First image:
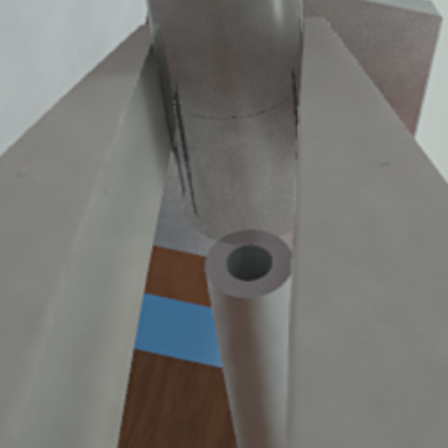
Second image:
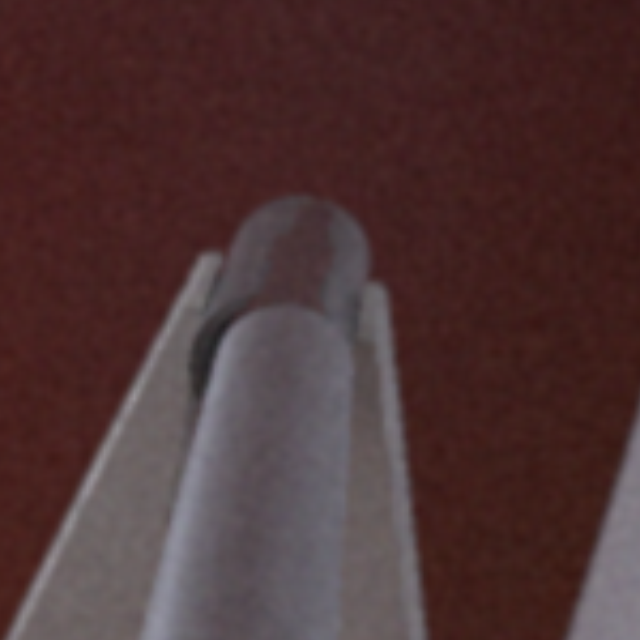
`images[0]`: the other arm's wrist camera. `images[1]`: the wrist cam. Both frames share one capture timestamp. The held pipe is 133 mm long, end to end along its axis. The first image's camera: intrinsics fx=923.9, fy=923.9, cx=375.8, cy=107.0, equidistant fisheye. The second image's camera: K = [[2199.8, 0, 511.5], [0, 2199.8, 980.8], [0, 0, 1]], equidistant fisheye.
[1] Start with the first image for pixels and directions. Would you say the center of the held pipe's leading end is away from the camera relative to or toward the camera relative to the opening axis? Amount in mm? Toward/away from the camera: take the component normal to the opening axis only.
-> away, 8.0 mm
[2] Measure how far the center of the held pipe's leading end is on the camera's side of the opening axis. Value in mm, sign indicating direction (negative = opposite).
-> -8.0
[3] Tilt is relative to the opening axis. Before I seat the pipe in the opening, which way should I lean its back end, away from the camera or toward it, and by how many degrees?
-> Toward the camera, by 3.5 degrees.
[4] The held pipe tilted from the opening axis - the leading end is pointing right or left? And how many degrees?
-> right, 1.3°
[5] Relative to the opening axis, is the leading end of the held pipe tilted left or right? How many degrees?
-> right, 1.3°
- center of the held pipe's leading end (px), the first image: (249, 262)
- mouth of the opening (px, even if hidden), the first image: (248, 197)
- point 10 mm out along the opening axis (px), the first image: (254, 246)
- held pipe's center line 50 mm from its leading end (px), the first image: (268, 417)
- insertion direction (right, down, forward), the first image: [-0.01, -0.79, -0.61]
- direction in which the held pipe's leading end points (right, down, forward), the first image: [0.03, -0.76, -0.65]
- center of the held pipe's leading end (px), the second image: (284, 371)
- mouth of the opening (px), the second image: (268, 369)
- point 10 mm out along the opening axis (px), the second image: (259, 398)
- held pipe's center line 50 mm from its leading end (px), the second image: (257, 531)
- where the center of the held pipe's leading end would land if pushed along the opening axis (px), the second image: (300, 311)
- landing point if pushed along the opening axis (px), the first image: (234, 161)
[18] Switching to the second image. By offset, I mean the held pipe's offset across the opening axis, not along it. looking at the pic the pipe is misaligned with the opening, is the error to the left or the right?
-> to the right
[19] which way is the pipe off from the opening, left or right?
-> right
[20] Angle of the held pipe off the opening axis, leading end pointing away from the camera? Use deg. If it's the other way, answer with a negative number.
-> 3.4
